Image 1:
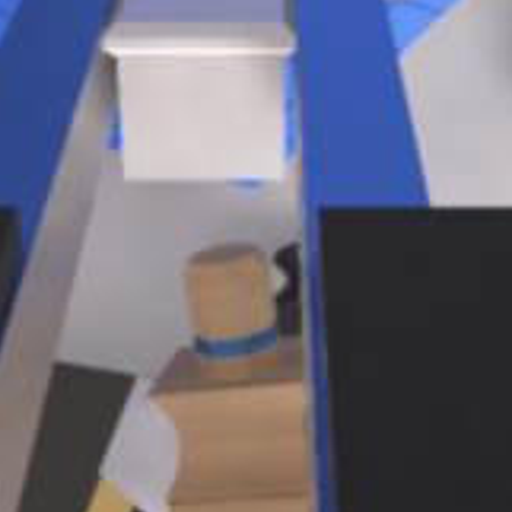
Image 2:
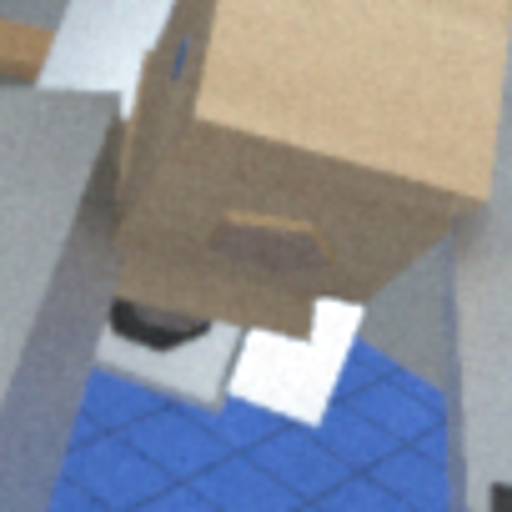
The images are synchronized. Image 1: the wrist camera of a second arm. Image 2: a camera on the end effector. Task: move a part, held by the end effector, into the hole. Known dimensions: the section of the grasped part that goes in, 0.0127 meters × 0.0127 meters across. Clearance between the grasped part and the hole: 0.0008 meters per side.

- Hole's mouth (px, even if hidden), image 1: (208, 143)
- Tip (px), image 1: (222, 253)
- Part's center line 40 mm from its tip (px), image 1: (264, 495)
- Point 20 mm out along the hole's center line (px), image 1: (211, 255)
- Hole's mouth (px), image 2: (161, 286)
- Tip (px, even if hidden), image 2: (170, 279)
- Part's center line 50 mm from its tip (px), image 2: (303, 115)
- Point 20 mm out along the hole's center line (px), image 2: (154, 275)
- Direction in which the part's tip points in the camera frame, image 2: [-0.36, 0.33, 0.87]
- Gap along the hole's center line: 20 mm
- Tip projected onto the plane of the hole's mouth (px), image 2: (175, 290)
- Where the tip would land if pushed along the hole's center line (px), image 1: (220, 143)
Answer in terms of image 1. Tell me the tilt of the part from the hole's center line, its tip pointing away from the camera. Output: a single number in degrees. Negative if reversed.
19
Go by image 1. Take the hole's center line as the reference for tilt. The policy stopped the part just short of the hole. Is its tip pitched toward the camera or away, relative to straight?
Its tip is pitched away from the camera.
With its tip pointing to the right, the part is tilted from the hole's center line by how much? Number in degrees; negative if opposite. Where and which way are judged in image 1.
-8
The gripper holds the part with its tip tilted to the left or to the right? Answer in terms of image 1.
The tip is tilted to the left.
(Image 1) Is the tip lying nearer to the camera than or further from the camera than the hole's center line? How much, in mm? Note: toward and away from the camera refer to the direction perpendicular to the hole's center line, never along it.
0 mm
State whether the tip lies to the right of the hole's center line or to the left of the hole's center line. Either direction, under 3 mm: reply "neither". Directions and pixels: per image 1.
neither
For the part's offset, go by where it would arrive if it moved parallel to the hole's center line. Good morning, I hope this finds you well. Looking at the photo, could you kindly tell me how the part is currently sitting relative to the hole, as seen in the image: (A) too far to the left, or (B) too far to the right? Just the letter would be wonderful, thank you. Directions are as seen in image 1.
B
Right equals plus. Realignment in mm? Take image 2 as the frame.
-2 mm
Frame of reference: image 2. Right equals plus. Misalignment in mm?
2 mm
